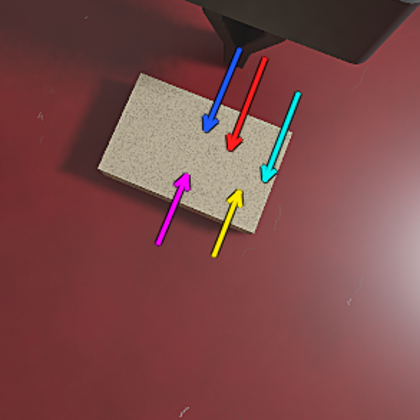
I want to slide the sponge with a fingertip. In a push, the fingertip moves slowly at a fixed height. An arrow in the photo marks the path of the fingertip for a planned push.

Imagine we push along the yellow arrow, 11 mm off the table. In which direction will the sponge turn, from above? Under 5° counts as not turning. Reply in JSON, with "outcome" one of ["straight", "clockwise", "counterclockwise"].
{"outcome": "counterclockwise"}
